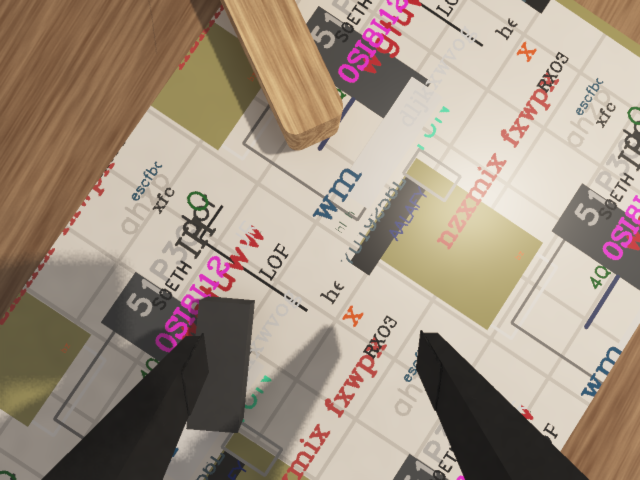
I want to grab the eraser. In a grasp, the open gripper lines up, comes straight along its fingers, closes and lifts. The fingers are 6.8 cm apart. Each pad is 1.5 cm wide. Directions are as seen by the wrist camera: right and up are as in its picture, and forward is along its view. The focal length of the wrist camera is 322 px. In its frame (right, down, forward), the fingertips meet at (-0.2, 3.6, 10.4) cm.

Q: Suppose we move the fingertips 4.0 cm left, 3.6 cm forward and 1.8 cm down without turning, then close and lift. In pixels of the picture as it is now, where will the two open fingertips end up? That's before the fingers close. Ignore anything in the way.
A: (142, 364) and (300, 361)

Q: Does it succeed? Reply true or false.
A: true
